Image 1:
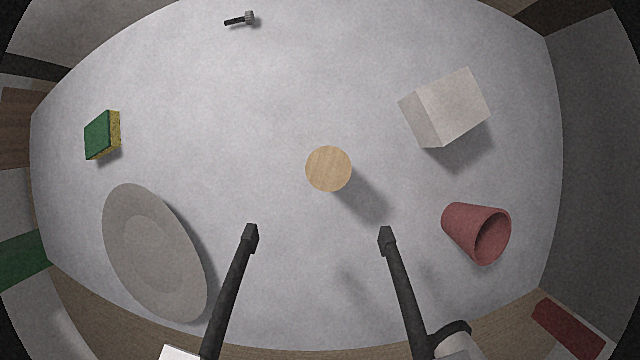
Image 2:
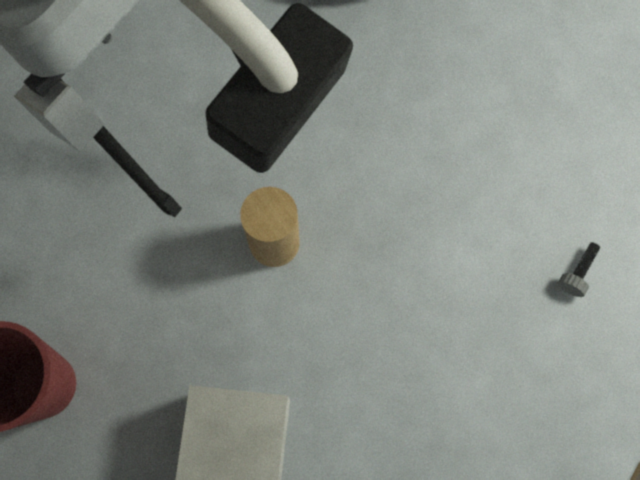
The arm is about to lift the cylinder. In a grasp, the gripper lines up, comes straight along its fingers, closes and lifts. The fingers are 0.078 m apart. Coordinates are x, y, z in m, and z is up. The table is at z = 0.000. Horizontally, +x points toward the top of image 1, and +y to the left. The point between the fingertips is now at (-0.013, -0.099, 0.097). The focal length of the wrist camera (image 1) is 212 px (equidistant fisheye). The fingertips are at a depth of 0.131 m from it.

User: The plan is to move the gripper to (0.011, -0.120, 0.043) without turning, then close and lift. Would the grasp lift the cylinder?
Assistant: No

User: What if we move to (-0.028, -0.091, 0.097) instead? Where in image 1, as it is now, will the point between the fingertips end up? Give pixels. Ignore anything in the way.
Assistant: (306, 255)

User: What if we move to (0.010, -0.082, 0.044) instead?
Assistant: (299, 186)

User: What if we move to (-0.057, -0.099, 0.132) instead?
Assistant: (318, 324)
